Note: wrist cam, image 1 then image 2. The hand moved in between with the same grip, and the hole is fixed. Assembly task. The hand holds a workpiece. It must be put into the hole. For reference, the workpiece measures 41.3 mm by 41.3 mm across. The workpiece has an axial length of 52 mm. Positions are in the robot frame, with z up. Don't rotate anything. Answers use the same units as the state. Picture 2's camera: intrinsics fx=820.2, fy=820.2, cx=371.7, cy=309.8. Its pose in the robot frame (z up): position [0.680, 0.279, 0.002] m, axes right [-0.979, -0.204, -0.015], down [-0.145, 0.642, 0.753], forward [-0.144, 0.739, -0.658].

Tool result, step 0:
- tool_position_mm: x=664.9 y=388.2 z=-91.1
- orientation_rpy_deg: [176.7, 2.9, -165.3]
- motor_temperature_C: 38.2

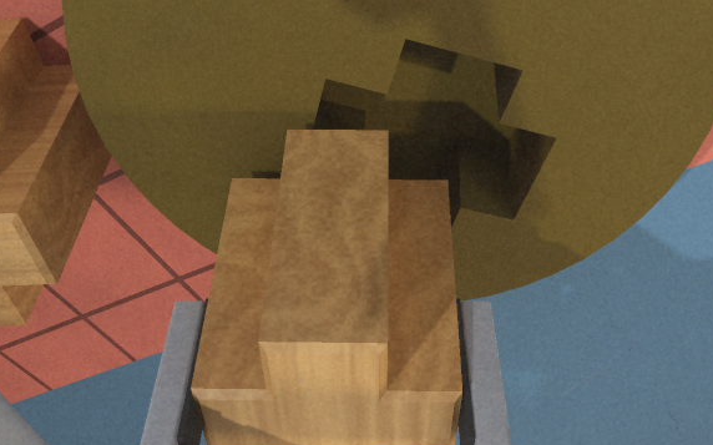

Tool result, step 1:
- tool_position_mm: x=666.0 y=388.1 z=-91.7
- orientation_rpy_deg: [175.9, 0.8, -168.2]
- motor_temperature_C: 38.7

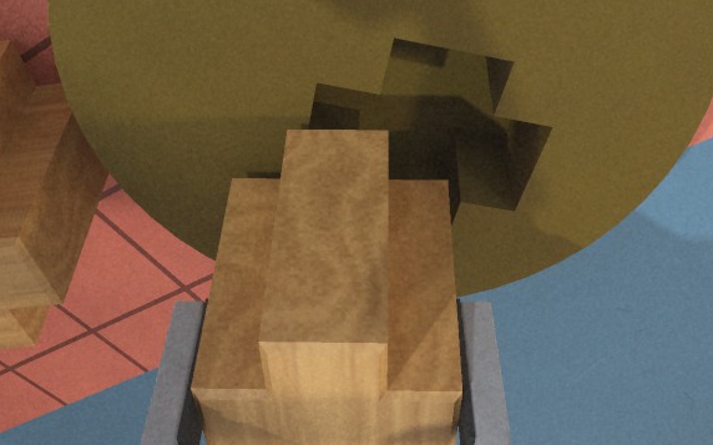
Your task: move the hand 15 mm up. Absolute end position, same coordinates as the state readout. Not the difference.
x=666.0 y=388.1 z=-76.7
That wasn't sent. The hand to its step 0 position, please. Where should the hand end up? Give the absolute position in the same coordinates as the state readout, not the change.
x=664.9 y=388.2 z=-91.1
